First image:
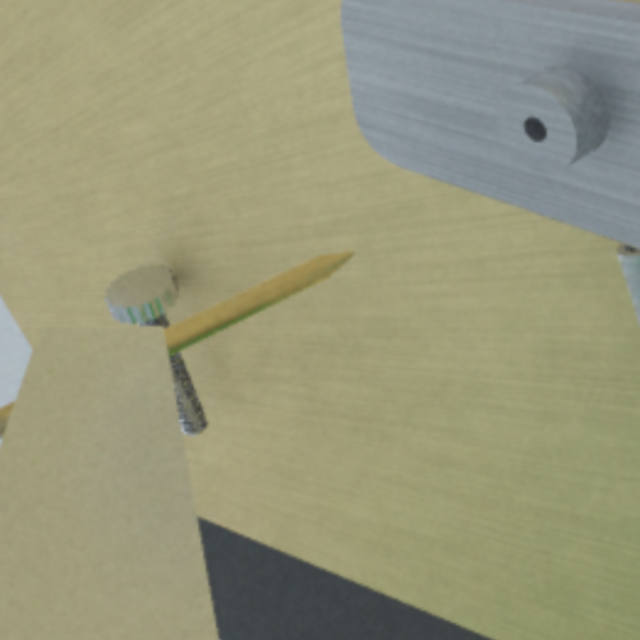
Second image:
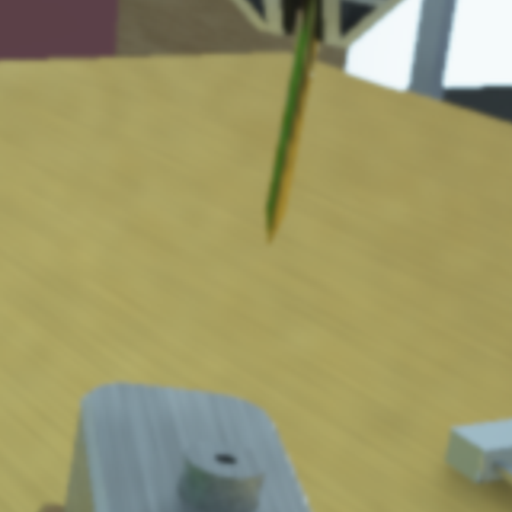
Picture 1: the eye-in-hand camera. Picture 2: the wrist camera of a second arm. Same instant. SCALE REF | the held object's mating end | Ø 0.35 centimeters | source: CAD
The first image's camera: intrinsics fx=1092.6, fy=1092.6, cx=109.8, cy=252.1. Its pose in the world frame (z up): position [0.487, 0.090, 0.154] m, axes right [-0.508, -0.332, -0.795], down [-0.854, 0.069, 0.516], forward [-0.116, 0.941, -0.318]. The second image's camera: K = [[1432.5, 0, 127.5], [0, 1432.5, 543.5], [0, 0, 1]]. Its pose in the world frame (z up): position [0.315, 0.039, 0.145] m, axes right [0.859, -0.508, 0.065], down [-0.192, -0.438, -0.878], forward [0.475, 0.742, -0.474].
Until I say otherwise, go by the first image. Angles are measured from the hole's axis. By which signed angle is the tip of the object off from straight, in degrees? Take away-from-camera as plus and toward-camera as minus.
-5°
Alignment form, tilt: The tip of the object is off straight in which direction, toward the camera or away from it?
The tip is off straight by 5° toward the camera.
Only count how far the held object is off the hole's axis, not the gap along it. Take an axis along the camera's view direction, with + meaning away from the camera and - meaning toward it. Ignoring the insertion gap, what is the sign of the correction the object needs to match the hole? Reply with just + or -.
+
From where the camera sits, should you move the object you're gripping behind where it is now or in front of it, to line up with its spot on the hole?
Behind
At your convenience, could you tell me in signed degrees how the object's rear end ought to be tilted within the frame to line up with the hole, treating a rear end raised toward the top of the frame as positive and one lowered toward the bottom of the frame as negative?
-4°
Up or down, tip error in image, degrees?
Down 4°
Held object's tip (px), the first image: (354, 252)
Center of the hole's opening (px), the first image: (535, 129)
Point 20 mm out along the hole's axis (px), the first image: (441, 184)
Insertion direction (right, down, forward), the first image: [0.82, -0.44, 0.36]
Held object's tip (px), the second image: (268, 244)
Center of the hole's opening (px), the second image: (225, 459)
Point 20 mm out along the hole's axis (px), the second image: (248, 351)
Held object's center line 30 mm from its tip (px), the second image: (305, 49)
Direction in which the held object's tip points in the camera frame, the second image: [-0.15, 0.92, 0.36]
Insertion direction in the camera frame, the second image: [-0.16, 0.87, 0.46]
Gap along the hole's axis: 39.1 mm
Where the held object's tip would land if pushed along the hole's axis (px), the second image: (222, 463)
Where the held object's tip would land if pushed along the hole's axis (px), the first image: (547, 137)
